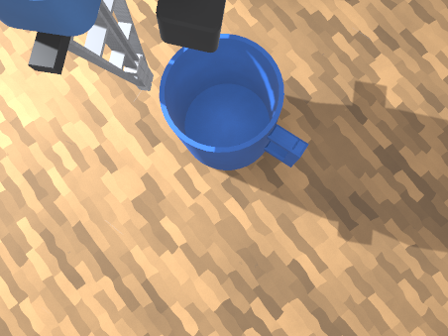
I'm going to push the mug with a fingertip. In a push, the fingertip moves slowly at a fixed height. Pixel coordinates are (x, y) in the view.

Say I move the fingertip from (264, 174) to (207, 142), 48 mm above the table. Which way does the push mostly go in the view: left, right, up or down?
left

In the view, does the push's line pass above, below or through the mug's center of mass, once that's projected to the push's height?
Below it

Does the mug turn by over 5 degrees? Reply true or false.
true
